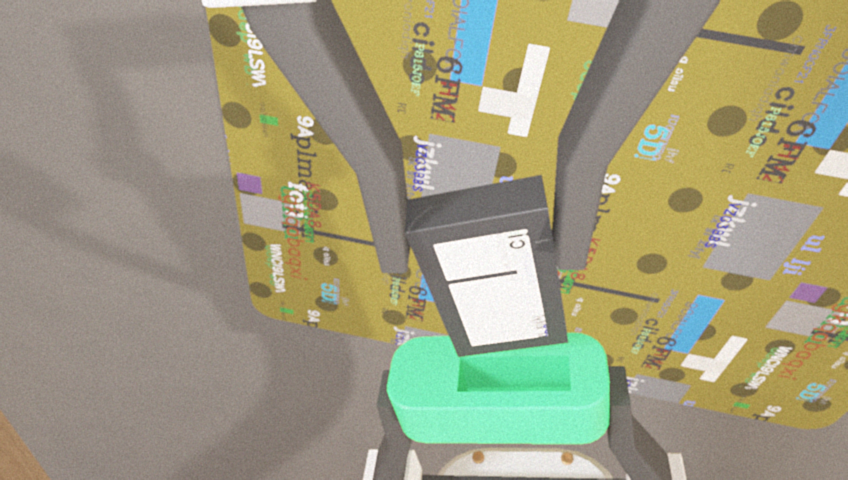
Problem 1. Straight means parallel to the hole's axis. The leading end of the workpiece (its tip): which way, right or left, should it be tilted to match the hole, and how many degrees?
Left, 4°
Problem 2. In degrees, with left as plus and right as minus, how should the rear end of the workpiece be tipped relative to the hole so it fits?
-4°
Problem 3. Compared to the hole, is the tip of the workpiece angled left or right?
Right.
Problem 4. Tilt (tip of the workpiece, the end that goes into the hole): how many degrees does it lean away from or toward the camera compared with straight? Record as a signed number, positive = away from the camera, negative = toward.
7°
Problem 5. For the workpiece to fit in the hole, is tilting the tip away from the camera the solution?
No
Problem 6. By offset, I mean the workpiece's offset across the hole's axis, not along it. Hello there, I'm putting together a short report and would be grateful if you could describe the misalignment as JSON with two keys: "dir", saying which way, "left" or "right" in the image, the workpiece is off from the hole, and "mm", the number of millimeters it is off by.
{"dir": "right", "mm": 1}
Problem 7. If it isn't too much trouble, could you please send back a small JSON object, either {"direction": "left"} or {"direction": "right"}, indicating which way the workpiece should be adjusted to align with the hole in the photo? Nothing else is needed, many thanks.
{"direction": "left"}
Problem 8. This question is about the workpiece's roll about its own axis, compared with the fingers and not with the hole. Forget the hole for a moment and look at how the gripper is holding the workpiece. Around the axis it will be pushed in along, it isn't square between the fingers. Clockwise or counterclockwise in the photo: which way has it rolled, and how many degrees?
counterclockwise, 3 degrees
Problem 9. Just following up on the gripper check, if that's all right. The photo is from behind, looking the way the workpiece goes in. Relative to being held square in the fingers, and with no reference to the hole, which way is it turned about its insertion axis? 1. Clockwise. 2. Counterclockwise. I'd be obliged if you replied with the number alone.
2
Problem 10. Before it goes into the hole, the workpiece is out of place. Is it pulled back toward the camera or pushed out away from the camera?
Pushed out
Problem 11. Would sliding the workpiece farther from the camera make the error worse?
Yes
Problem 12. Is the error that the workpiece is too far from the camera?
Yes
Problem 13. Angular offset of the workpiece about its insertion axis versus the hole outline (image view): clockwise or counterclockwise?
counterclockwise
